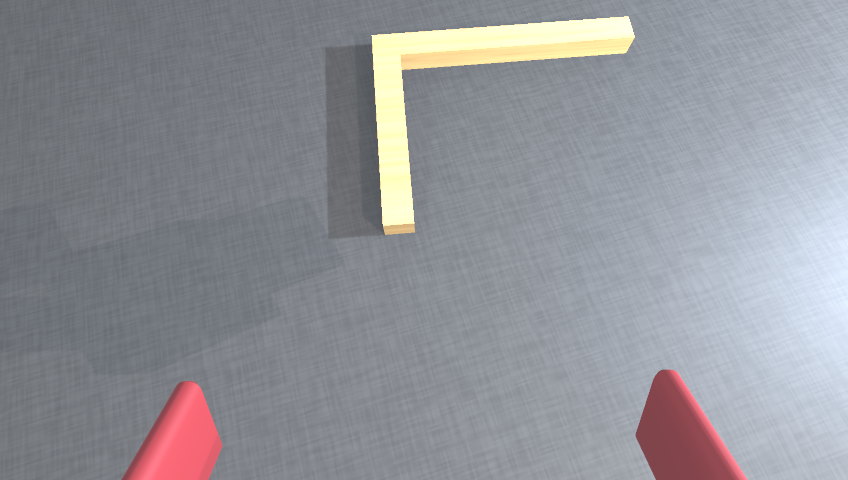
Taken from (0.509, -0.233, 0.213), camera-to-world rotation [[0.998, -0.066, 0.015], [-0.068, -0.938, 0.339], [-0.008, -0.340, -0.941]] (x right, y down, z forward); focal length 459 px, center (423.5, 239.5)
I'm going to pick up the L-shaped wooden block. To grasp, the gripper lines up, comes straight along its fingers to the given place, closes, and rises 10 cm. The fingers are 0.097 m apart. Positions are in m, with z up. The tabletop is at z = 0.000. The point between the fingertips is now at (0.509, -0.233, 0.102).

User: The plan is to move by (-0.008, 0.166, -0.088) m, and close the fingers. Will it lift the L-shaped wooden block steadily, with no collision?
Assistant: Yes

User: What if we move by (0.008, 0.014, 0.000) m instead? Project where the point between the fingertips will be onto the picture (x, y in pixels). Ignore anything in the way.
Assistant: (458, 344)

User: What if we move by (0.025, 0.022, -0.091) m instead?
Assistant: (481, 349)

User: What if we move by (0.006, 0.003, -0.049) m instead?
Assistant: (444, 397)
